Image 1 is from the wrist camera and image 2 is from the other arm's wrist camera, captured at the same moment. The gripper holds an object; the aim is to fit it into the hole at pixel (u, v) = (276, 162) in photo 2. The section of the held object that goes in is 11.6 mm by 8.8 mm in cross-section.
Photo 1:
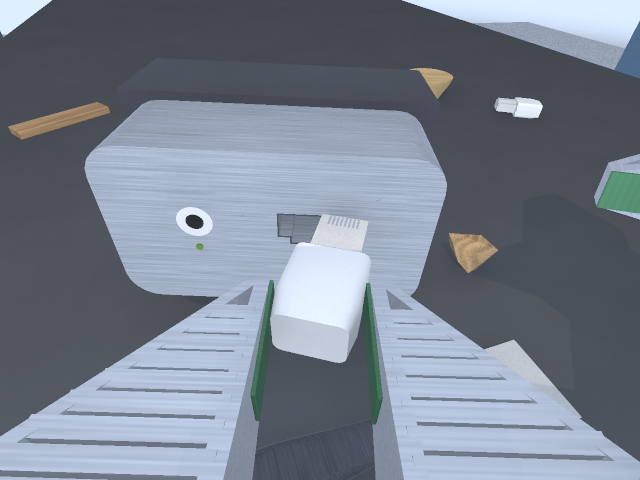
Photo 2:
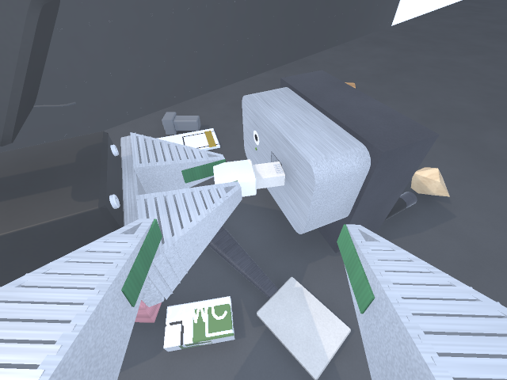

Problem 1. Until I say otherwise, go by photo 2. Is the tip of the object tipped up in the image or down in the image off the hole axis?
down

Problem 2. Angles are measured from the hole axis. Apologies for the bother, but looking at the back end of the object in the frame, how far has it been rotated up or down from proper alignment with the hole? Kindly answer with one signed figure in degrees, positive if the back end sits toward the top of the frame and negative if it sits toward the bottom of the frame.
+8.9°

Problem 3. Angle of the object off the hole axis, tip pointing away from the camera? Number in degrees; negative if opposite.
-9.0

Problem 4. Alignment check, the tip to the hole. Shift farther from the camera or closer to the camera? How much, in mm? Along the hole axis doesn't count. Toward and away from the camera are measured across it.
9.4 mm farther

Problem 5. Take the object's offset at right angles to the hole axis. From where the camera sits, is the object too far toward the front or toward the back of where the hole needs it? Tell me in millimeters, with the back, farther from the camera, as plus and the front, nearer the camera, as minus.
-9.4 mm

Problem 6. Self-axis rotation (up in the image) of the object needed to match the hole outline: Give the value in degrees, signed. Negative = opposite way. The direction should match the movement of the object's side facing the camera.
-1.0

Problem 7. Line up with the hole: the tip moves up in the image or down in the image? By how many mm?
6.2 mm up

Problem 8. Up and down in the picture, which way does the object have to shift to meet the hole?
Up
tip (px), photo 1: [344, 227]
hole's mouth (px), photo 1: [301, 226]
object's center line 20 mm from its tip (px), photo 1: [326, 282]
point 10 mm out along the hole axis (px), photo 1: [299, 252]
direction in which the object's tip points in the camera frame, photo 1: [0.24, -0.61, 0.75]
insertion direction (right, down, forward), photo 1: [0.02, -0.64, 0.77]
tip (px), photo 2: [282, 173]
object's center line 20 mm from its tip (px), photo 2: [244, 178]
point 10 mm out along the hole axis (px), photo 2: [259, 167]
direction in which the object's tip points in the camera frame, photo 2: [0.99, -0.14, 0.10]
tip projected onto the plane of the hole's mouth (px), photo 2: [285, 172]
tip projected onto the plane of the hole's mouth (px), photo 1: [344, 222]
